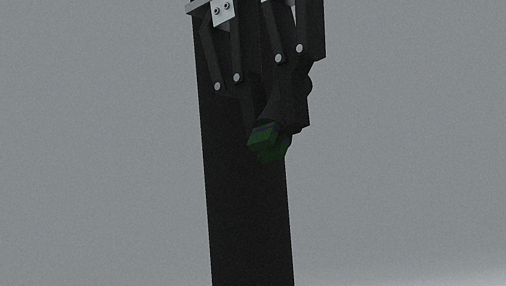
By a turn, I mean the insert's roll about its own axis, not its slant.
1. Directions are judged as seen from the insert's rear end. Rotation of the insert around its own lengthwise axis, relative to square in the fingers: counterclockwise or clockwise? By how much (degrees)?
Counterclockwise, 5°
